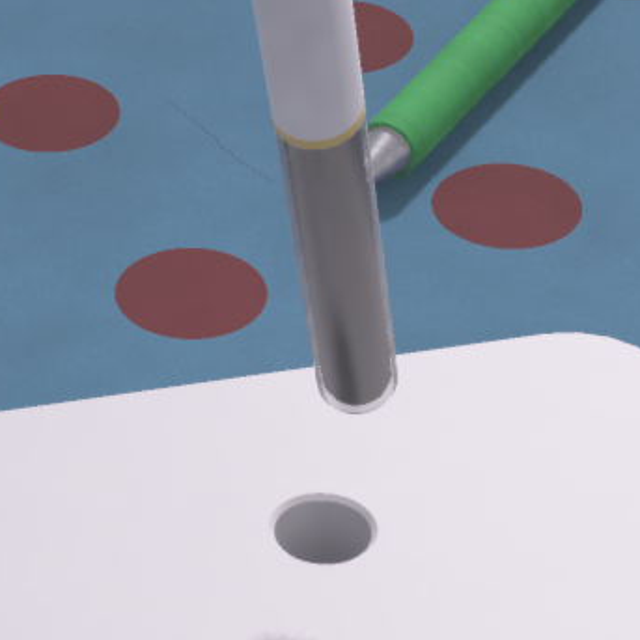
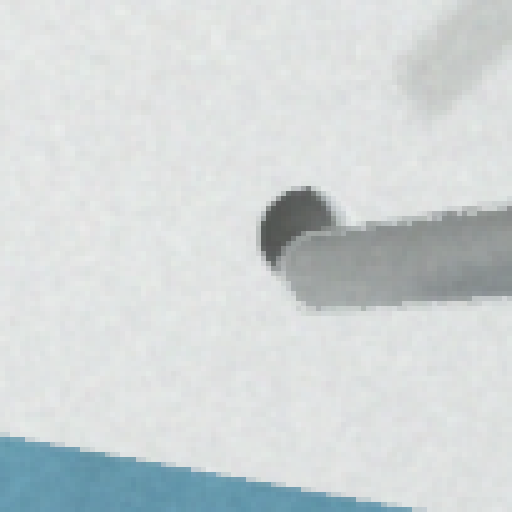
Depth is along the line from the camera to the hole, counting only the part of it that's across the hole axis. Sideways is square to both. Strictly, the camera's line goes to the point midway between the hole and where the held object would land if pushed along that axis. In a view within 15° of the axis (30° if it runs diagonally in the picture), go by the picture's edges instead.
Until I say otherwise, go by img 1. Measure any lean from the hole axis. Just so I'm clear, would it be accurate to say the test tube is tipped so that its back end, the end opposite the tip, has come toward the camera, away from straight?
Yes
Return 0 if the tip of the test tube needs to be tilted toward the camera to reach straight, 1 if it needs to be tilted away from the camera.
0
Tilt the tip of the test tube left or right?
Left
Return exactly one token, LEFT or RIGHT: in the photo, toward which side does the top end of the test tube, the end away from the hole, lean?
LEFT
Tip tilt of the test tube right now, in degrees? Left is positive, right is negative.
-7°
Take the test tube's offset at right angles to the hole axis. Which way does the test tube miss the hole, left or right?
right
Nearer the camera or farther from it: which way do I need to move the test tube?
Nearer the camera.
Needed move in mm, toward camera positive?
3.6 mm
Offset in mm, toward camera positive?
-3.6 mm
